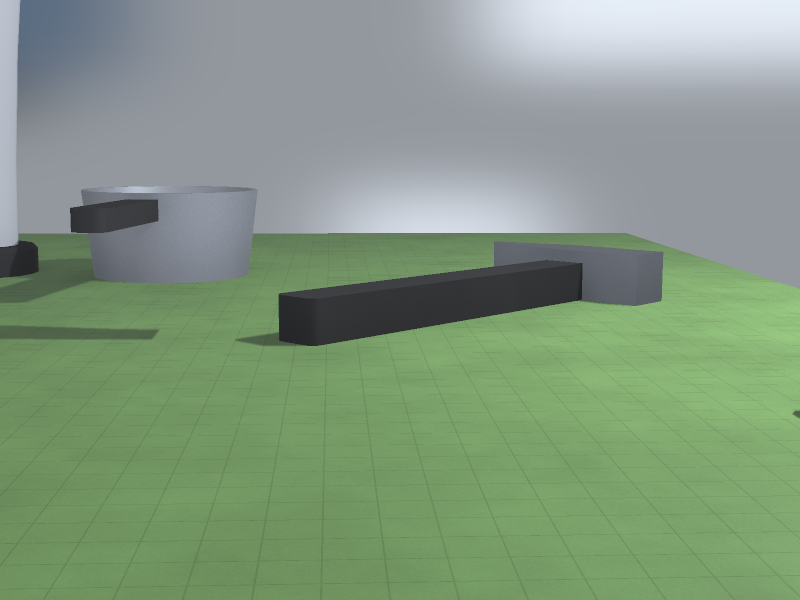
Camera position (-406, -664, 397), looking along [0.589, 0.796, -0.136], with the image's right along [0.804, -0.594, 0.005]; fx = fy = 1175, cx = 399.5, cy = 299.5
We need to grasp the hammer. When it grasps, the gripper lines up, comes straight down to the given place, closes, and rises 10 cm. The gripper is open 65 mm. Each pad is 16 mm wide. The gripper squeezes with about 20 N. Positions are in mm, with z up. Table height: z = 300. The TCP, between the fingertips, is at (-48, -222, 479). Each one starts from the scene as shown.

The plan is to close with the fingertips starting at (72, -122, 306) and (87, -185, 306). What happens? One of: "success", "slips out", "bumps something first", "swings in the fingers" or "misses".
success

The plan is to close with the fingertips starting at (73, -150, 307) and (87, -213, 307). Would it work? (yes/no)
no

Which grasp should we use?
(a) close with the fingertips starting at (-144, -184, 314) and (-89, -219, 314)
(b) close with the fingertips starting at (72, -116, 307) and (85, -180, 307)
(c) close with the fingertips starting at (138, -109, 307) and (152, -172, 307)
(b)

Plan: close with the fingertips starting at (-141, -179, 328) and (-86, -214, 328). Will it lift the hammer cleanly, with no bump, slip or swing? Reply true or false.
false

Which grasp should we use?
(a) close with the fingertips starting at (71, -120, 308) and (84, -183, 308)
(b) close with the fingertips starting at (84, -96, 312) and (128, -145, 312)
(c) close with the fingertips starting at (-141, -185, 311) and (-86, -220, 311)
(a)
